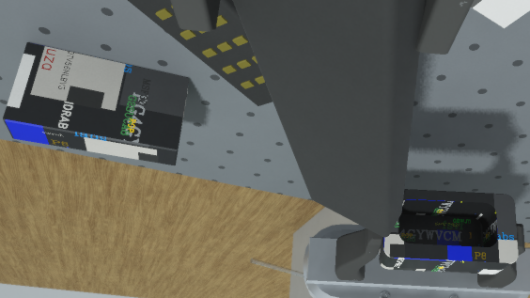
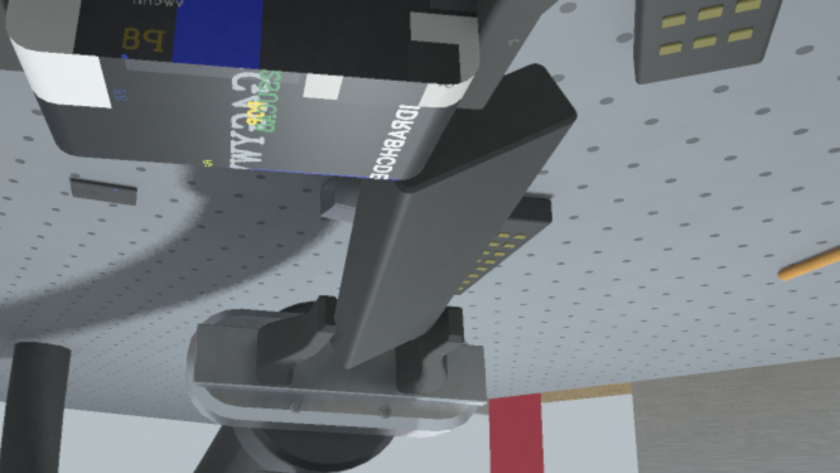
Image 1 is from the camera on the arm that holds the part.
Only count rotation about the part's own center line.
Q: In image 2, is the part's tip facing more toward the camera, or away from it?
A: Toward
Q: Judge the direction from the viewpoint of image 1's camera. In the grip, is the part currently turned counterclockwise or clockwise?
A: Clockwise
